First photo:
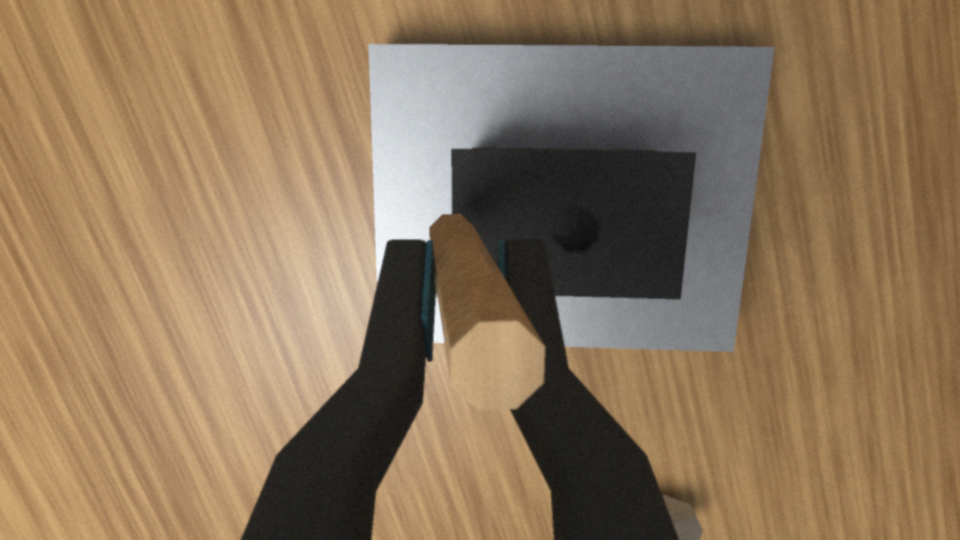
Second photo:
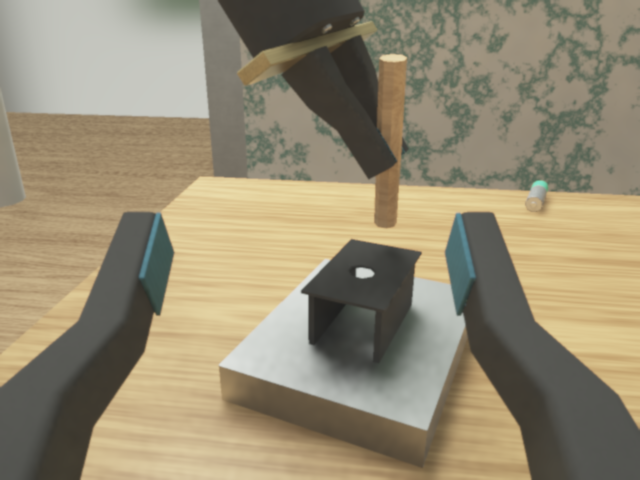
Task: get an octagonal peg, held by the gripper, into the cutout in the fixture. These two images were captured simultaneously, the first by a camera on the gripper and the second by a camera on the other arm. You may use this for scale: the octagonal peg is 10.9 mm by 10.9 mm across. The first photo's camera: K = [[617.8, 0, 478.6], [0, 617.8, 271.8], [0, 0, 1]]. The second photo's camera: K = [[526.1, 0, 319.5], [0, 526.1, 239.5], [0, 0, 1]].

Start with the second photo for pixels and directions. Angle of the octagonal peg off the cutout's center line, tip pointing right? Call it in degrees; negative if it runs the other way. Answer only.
+1
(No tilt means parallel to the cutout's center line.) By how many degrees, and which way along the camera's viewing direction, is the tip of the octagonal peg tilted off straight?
10° away from the camera
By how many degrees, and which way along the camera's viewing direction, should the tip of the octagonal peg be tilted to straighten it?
10° toward the camera
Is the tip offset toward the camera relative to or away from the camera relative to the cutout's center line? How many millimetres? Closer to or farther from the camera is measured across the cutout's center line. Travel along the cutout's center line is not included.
30.3 mm away
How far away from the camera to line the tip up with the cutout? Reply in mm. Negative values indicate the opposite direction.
-30.3
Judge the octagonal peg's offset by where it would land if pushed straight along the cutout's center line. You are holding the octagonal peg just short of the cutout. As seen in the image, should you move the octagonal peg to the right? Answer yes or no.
No
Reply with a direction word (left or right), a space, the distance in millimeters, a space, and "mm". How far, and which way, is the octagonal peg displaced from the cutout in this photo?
right 10.4 mm
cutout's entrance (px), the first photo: [577, 230]
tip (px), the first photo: [451, 236]
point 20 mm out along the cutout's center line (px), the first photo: [585, 248]
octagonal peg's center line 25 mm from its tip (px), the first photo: [459, 258]
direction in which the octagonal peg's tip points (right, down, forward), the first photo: [-0.11, -0.24, 0.97]
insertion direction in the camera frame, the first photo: [0.06, -0.28, 0.96]
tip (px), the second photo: [385, 222]
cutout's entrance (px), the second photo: [361, 271]
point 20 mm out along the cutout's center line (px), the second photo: [363, 232]
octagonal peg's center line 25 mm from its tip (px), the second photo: [387, 179]
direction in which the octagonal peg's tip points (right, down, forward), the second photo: [0.03, 0.83, 0.56]
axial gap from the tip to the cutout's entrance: 13.1 mm
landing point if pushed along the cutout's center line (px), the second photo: [384, 245]
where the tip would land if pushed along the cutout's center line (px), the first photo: [456, 225]
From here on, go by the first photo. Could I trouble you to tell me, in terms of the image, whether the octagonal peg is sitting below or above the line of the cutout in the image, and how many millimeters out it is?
Above, 1.0 mm
